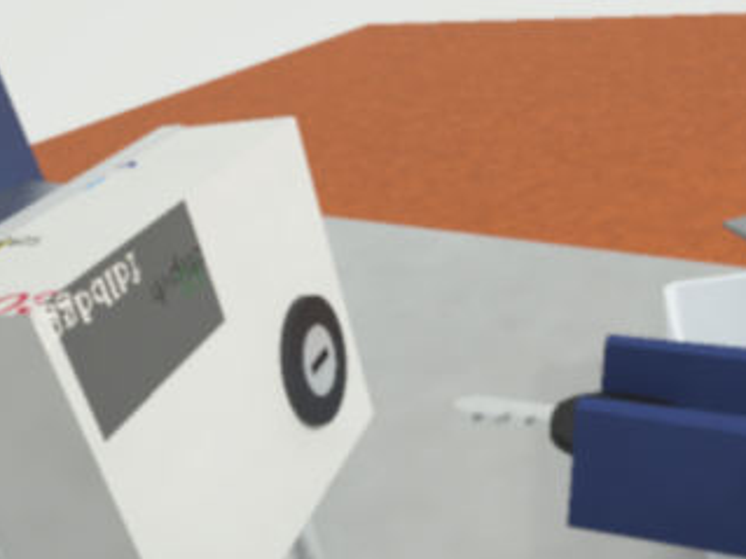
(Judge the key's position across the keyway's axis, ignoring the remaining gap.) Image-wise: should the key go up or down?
Up
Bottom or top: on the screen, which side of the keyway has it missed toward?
bottom
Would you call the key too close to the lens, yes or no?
Yes
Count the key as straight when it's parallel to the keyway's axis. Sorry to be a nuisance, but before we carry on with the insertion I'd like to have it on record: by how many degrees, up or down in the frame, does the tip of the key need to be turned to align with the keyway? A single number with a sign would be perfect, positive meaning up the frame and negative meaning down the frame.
-8°
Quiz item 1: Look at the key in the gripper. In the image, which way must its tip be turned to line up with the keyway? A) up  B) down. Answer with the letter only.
B
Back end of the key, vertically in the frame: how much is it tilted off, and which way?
8°, down
